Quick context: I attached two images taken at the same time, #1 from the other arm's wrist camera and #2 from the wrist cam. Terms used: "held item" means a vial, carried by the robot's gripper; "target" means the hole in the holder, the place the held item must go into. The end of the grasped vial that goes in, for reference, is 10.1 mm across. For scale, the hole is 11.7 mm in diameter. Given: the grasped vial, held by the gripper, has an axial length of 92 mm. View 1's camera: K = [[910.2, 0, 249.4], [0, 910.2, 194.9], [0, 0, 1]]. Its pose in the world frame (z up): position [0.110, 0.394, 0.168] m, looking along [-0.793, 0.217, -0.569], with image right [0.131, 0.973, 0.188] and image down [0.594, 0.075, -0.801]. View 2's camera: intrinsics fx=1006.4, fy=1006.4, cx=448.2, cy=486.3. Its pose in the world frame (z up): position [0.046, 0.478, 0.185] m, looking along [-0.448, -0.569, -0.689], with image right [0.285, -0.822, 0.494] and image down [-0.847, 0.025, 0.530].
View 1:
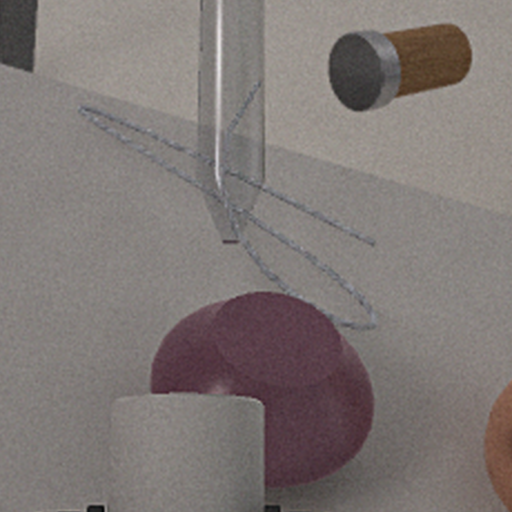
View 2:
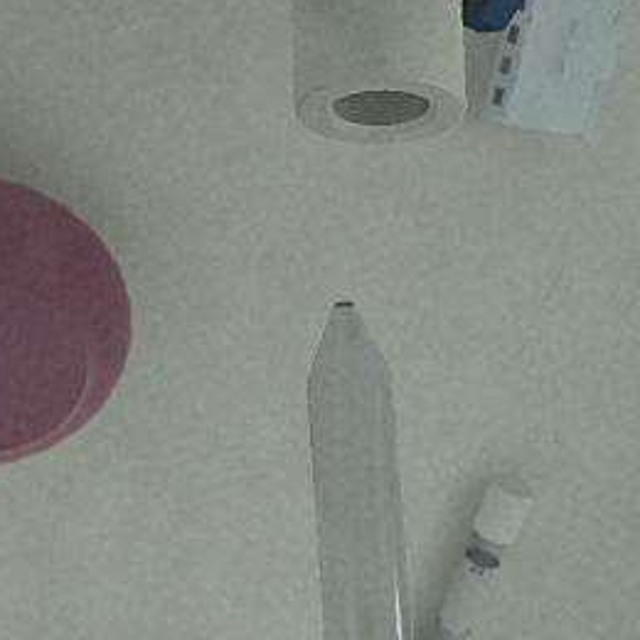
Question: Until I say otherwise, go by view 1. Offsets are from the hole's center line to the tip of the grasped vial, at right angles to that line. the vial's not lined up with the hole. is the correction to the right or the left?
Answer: to the left
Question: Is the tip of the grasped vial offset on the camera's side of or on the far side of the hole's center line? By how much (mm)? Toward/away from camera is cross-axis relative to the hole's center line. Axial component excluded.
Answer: far side, 1.8 mm
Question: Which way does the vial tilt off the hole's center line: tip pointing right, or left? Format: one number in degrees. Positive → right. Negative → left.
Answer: 0.0
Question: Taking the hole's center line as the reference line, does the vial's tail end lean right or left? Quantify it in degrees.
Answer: 0.0°
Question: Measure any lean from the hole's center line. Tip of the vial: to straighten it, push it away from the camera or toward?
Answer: Toward
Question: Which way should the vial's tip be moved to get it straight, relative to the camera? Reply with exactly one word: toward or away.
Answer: toward
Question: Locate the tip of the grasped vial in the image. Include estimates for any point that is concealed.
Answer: [230, 242]
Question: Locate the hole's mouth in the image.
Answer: [188, 402]
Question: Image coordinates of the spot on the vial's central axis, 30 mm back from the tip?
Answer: [231, 53]
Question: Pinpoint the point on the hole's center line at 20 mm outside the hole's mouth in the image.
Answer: [191, 258]
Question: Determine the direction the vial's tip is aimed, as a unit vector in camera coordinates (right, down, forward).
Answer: [0.00, 0.96, -0.29]
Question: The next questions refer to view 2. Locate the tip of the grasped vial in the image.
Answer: [344, 304]
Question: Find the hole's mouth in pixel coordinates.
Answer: [381, 114]
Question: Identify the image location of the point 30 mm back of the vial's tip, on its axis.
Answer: [363, 563]
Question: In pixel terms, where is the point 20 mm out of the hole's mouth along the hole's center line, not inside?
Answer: [389, 281]
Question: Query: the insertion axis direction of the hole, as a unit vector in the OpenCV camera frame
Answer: [-0.05, -1.00, 0.02]
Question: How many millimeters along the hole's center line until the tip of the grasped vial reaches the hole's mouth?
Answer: 23.1 mm
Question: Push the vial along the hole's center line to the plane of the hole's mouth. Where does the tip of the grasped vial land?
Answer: [335, 107]
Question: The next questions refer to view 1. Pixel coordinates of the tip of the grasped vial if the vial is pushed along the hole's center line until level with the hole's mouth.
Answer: [228, 403]
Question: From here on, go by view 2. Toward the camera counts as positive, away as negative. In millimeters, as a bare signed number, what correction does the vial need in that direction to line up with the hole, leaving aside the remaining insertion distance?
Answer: -2.3
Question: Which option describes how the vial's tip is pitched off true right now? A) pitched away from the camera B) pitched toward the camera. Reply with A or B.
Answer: A
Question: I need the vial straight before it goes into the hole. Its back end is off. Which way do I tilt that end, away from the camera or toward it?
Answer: Away from the camera.
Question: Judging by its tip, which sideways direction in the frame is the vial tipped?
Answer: Left
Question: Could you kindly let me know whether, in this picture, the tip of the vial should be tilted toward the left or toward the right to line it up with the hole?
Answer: The tip should be tilted toward the right.
